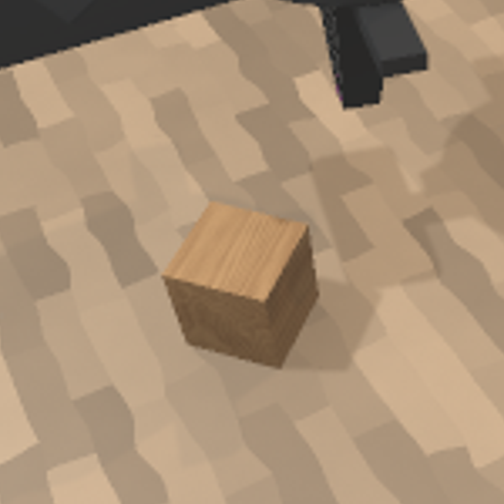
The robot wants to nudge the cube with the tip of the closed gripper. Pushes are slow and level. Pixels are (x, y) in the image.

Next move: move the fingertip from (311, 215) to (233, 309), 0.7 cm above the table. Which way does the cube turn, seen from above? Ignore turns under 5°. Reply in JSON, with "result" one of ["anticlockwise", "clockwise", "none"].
{"result": "anticlockwise"}
